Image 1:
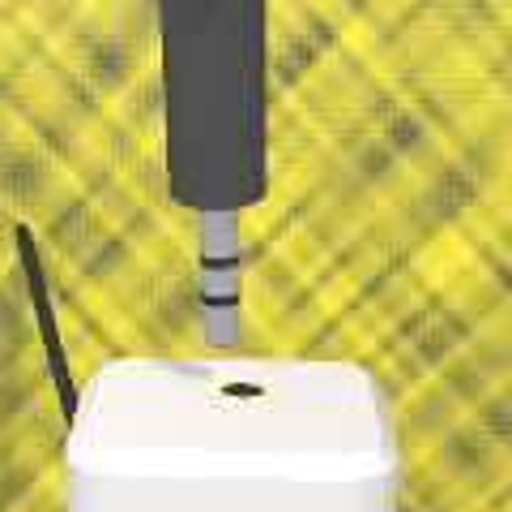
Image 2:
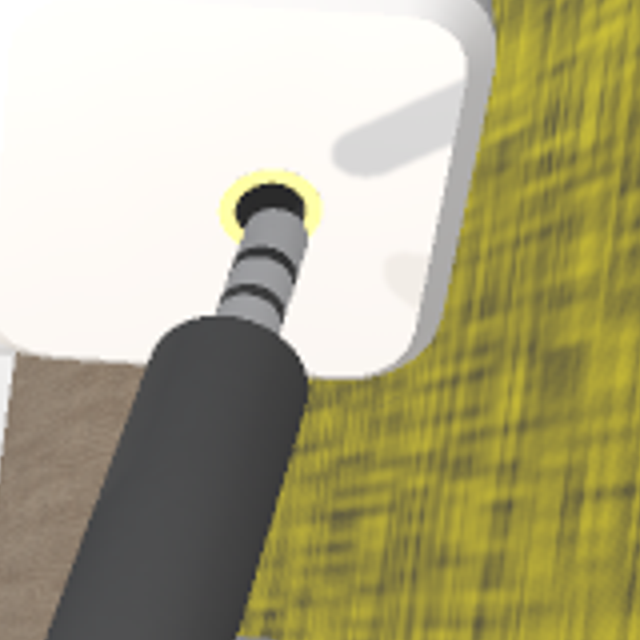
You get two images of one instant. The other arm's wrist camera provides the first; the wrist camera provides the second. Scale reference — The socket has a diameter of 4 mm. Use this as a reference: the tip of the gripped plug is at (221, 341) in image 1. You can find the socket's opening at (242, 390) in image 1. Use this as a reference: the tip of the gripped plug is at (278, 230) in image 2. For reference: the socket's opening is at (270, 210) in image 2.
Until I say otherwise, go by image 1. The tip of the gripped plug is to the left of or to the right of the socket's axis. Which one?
Left
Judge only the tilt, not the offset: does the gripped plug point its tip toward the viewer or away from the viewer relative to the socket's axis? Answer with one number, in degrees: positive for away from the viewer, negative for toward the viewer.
11
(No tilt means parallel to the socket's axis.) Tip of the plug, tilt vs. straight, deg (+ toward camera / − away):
-11°
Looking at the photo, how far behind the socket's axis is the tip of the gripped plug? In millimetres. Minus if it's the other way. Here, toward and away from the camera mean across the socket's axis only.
0.2
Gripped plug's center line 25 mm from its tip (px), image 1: (214, 55)
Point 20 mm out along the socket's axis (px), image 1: (247, 161)
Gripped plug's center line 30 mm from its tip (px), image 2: (160, 582)
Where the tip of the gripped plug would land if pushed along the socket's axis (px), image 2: (277, 182)
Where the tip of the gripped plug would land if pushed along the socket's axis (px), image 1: (221, 389)
